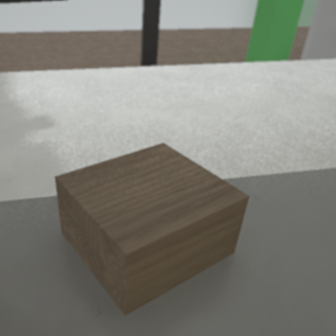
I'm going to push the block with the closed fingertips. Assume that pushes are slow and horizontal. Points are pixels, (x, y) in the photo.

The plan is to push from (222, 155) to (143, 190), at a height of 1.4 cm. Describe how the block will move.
It slides, and turns counterclockwise by about 20° (seen from above).
